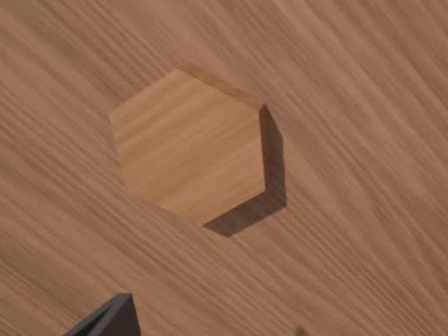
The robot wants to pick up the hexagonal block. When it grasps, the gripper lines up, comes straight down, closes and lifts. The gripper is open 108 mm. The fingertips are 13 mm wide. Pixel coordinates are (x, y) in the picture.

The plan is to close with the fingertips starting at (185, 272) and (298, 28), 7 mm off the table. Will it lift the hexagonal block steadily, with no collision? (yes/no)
yes
